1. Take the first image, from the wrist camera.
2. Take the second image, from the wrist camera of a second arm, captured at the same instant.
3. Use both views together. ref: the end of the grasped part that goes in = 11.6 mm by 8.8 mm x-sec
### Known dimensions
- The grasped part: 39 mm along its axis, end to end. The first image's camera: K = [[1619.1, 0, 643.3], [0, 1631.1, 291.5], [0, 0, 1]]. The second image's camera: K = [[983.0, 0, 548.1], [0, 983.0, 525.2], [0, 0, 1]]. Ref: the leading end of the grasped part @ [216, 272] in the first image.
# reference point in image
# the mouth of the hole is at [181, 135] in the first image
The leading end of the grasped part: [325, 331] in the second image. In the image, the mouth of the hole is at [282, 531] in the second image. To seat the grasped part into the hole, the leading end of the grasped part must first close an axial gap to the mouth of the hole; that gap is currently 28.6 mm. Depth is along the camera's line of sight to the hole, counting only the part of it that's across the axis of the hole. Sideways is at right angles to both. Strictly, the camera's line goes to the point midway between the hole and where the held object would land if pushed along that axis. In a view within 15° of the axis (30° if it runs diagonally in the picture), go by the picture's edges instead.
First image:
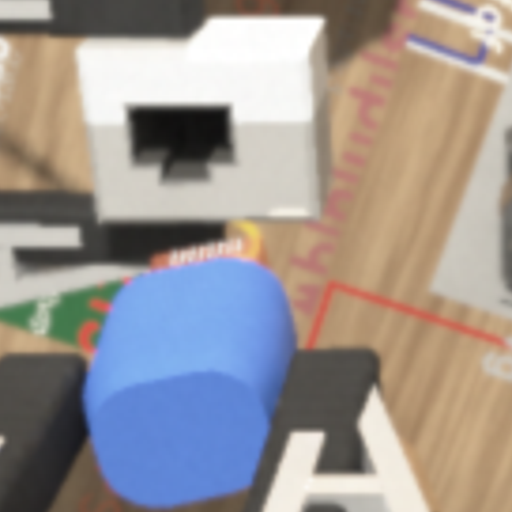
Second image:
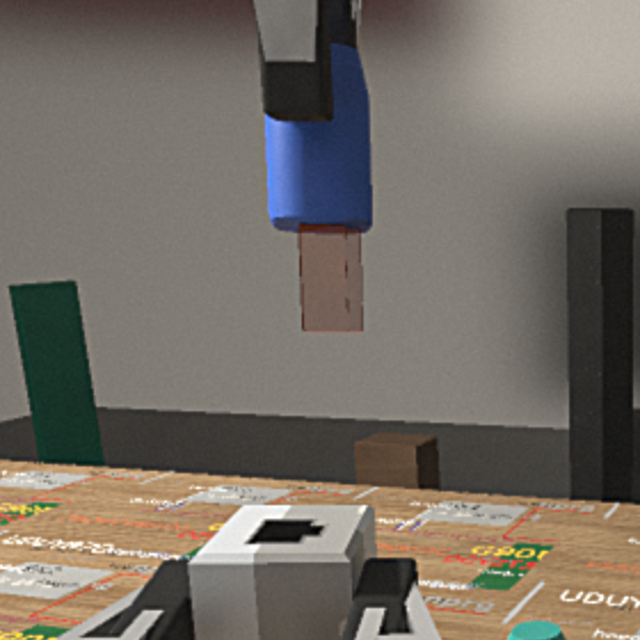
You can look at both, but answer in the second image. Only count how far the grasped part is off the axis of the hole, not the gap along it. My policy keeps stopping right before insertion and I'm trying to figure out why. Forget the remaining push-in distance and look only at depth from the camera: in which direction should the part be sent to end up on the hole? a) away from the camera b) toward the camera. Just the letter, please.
b
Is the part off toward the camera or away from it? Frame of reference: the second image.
away
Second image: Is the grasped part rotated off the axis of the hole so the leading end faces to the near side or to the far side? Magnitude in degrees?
6 degrees to the near side
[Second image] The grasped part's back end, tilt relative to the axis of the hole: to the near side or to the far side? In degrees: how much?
6 degrees to the far side
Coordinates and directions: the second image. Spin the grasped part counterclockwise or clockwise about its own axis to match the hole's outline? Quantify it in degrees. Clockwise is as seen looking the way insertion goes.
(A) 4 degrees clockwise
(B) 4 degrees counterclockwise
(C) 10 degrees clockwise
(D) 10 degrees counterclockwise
C
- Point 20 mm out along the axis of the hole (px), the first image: [145, 189]
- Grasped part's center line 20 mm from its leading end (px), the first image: [200, 349]
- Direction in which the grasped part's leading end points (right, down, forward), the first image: [-0.16, -0.39, 0.91]
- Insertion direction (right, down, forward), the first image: [-0.06, -0.39, 0.92]
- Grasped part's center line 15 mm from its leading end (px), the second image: [322, 228]
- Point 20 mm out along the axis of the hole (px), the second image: [272, 398]
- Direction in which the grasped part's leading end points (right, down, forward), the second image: [-0.01, 0.98, 0.18]
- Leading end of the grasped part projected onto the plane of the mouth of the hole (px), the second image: [335, 515]
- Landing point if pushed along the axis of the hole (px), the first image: [257, 185]
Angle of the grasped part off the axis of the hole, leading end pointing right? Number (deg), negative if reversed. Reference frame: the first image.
-5
